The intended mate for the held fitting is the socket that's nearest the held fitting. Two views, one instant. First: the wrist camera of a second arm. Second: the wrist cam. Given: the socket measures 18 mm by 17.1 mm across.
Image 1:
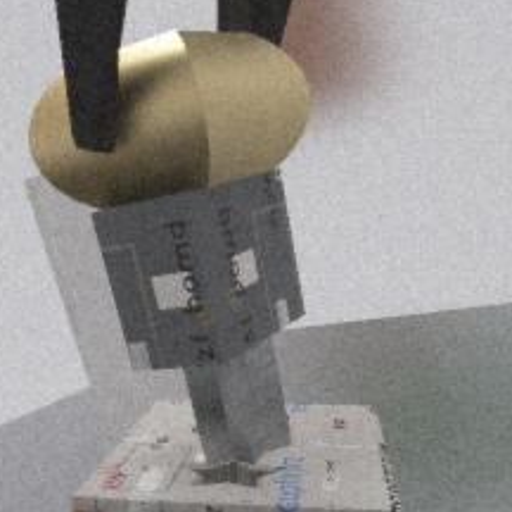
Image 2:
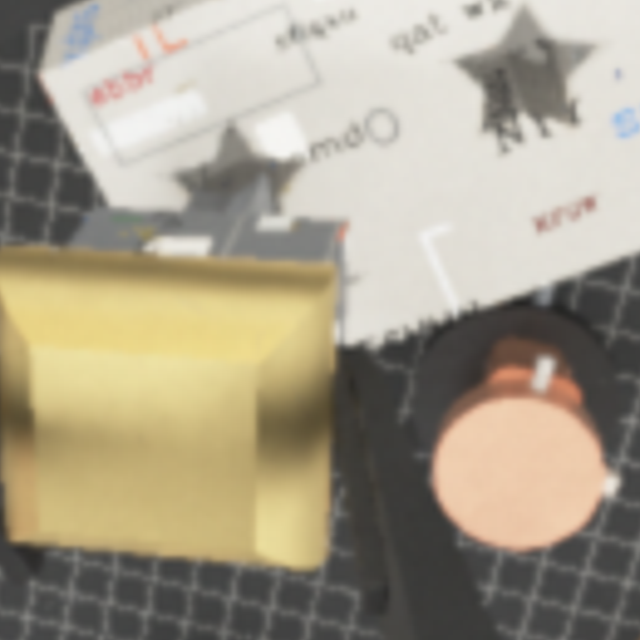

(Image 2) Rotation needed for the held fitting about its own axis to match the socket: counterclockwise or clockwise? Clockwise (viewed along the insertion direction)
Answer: Counterclockwise

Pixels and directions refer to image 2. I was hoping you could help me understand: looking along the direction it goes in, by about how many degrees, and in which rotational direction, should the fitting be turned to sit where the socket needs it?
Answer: 24° counterclockwise

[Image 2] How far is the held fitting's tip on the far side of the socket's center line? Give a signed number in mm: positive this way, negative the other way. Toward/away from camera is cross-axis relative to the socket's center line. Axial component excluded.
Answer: +2.9

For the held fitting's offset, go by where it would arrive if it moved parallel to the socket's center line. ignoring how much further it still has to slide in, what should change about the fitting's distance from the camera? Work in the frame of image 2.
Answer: make it closer

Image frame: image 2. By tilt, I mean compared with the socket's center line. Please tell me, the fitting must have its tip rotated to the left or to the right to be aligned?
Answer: To the left.

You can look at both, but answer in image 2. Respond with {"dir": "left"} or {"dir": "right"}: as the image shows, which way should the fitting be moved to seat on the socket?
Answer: {"dir": "left"}

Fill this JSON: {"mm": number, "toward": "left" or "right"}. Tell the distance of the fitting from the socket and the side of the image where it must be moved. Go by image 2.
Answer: {"mm": 1.0, "toward": "left"}

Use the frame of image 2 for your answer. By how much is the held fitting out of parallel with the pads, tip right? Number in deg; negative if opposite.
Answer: +12

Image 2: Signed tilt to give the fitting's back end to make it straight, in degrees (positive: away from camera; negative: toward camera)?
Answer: +9°

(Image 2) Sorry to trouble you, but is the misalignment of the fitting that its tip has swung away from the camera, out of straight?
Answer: Yes
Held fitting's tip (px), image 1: (247, 451)
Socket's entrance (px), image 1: (231, 471)
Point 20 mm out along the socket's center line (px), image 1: (231, 361)
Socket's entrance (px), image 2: (238, 191)
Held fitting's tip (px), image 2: (245, 226)
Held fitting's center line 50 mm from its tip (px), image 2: (172, 388)
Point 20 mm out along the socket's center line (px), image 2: (236, 269)
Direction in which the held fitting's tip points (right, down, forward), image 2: [0.20, -0.39, 0.90]
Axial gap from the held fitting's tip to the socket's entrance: 4.1 mm
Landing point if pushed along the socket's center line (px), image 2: (246, 211)
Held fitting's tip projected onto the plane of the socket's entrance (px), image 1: (247, 472)

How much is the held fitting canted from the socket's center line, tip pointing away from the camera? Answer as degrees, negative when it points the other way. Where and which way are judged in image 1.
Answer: +3

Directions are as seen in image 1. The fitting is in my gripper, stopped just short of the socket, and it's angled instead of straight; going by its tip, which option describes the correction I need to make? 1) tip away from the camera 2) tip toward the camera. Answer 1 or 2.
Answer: 2

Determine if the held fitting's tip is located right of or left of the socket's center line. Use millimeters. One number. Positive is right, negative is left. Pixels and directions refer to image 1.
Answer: +3.0

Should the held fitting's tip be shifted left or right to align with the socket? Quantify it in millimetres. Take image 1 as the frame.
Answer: Left, 3.0 mm
